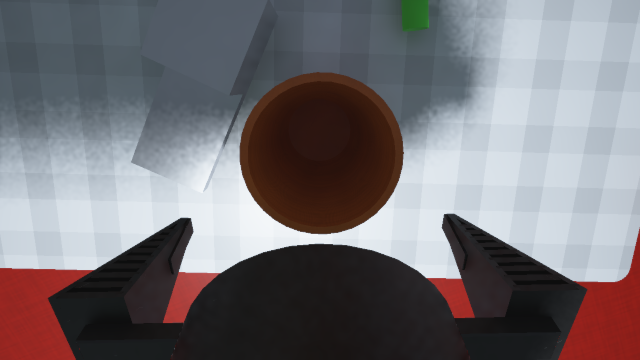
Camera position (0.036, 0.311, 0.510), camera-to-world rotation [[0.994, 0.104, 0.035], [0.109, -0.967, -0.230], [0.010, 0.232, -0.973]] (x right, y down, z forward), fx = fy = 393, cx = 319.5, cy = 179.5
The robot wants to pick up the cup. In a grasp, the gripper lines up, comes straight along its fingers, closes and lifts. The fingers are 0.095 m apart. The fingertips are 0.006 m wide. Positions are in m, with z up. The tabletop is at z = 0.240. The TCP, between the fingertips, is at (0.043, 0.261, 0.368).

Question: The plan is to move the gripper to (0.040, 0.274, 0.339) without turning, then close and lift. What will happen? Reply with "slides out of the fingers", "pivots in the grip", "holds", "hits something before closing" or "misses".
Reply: holds
